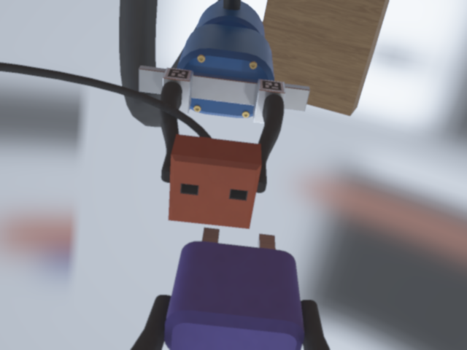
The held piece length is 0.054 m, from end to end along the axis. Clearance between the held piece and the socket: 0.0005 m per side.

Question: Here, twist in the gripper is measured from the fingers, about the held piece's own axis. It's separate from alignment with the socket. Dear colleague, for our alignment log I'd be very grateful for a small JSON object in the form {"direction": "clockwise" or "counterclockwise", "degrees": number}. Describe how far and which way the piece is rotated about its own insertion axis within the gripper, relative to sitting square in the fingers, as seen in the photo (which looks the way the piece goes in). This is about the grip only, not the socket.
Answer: {"direction": "clockwise", "degrees": 6}
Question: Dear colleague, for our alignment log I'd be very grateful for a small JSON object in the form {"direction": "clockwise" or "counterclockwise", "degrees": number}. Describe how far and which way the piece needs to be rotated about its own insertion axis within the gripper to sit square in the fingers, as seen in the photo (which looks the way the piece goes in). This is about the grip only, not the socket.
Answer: {"direction": "counterclockwise", "degrees": 6}
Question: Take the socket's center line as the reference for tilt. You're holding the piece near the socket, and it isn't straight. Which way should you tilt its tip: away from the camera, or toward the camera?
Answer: toward
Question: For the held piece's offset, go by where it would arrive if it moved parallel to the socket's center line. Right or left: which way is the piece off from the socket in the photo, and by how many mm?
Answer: Right, 11.7 mm
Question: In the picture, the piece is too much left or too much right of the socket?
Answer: Too much right
